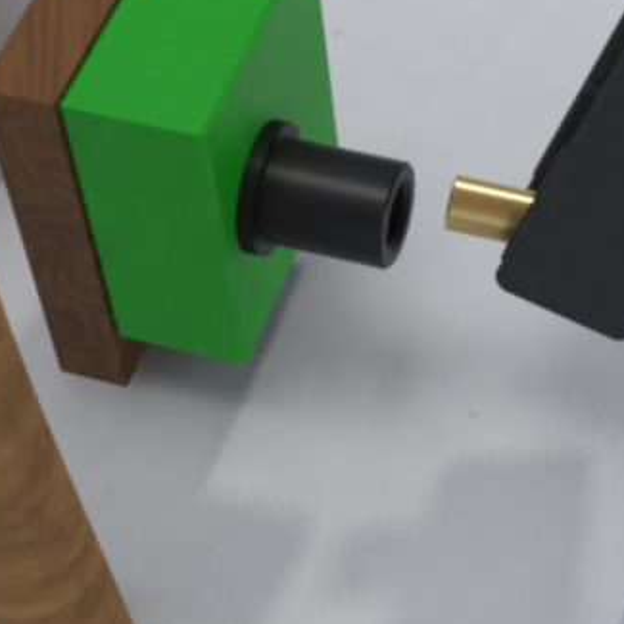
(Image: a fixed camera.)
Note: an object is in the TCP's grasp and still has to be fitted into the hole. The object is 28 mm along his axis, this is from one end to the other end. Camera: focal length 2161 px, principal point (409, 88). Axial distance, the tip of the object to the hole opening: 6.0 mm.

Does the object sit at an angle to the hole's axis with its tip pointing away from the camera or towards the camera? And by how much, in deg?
17.6° towards
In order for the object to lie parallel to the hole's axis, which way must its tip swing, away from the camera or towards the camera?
away
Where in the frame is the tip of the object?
(450, 201)
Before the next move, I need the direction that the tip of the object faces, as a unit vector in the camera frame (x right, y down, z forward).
[-0.97, -0.22, -0.05]
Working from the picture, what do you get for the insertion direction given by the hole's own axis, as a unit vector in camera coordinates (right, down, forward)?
[-0.95, -0.19, 0.25]
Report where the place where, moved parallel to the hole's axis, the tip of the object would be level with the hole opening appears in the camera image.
(409, 192)
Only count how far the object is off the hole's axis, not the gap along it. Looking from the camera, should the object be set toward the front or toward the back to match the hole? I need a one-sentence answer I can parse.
It should be set toward the front.
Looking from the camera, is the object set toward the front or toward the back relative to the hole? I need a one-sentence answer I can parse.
It is set toward the back.
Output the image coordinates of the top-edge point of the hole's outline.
(405, 184)
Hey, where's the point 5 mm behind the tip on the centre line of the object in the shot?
(485, 209)
